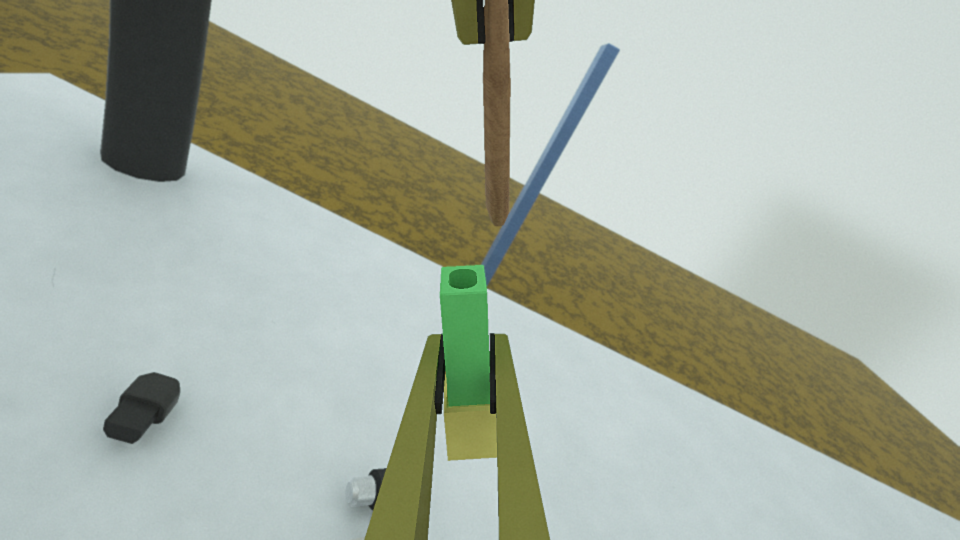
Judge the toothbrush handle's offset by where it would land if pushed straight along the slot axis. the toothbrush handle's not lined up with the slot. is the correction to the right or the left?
to the left
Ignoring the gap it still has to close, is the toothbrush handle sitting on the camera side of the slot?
No
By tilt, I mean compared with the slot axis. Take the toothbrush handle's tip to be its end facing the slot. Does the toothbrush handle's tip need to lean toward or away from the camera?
It needs to lean toward the camera.
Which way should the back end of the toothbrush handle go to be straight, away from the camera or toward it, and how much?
Away from the camera, 11.4 degrees.
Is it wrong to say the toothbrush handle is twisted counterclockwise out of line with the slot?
No
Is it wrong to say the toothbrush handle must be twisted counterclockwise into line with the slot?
Yes
